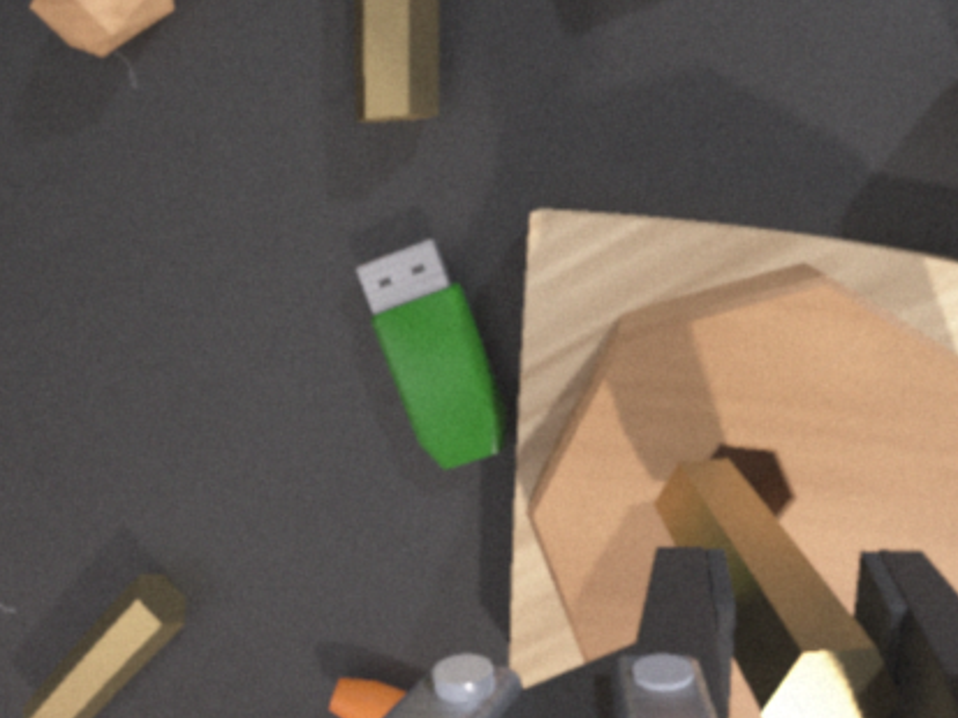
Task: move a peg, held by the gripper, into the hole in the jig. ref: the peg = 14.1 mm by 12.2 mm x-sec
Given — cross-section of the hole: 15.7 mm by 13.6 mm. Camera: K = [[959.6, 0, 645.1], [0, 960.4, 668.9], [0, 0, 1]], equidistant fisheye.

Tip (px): (702, 501)
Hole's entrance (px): (741, 492)
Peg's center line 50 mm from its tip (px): (822, 689)
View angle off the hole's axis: 20°
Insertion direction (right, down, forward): [0.00, -0.50, 0.87]
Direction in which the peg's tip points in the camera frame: [-0.18, -0.51, 0.84]
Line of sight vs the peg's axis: 25°
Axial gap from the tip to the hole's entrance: 7 mm
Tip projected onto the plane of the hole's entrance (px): (699, 485)
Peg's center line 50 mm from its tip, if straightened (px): (730, 682)

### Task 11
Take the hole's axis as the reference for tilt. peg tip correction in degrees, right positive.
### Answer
10

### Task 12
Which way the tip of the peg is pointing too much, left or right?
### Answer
It points too much to the left.

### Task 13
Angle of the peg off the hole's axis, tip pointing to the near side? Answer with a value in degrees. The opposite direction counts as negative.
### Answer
+4

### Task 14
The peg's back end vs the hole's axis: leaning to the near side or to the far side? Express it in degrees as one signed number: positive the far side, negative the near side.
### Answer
+4

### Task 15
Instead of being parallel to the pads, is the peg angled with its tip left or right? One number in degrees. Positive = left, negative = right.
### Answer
+10

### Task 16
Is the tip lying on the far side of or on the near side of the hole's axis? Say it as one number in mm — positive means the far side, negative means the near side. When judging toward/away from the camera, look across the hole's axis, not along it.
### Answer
-2

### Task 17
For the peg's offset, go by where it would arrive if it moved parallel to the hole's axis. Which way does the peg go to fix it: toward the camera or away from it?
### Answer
Away from the camera, 2 mm.

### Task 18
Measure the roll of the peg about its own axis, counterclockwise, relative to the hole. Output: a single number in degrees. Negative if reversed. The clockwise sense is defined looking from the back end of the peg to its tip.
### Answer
+5

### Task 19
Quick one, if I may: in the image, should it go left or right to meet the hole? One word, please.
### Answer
right
